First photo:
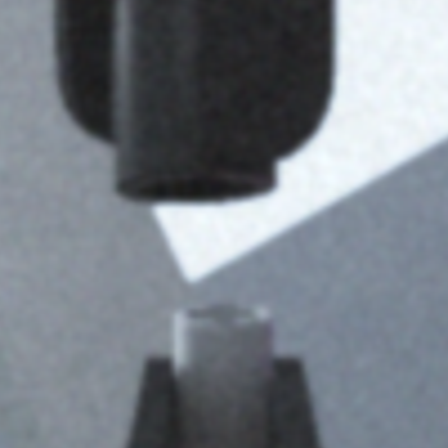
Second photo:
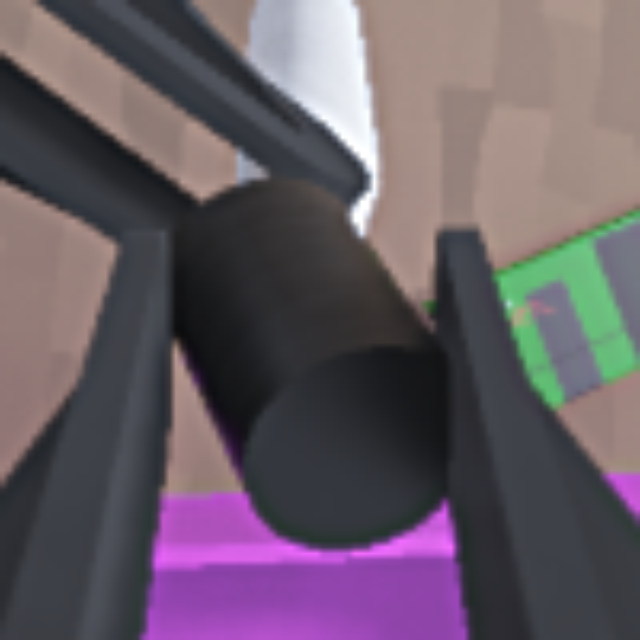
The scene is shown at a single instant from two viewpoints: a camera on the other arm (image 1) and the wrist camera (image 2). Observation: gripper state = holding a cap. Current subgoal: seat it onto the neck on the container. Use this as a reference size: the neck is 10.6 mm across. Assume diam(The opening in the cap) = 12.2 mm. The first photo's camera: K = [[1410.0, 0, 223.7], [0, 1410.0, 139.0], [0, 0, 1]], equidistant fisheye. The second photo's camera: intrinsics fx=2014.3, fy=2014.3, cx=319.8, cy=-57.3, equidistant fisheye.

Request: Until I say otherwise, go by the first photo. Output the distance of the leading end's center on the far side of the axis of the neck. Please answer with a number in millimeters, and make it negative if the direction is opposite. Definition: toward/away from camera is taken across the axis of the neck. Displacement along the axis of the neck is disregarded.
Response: -6.9

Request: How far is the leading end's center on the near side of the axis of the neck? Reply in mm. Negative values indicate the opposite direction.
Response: +6.9

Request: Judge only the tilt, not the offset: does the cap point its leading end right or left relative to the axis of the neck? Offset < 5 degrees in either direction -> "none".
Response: none

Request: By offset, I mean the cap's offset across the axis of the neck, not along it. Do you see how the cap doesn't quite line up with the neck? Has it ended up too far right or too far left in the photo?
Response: It's ended up too far left.

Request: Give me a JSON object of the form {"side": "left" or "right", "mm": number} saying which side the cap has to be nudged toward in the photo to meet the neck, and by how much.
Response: {"side": "right", "mm": 2.8}

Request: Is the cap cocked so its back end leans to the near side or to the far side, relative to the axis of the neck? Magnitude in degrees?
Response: Far side, 19 degrees

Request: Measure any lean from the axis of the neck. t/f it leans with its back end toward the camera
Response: false

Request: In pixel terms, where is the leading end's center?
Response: x=197, y=190

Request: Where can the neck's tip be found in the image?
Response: x=224, y=313

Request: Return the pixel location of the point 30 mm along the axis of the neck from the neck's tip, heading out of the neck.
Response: x=224, y=35

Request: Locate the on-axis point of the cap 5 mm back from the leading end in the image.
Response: x=195, y=143

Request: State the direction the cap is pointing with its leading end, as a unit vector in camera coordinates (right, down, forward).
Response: [0.03, 0.97, -0.24]

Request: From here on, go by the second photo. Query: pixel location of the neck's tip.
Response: x=308, y=284

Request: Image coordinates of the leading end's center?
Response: x=260, y=271

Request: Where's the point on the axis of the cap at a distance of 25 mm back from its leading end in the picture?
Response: x=357, y=442

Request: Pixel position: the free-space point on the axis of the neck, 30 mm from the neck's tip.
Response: x=311, y=424

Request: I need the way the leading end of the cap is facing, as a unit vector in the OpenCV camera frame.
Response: [-0.29, -0.33, 0.90]

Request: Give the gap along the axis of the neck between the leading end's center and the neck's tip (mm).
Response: 14.3 mm

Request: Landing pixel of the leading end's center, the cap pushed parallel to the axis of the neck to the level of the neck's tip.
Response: x=262, y=216

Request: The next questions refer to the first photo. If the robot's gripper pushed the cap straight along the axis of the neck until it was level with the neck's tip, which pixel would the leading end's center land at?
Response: x=197, y=327
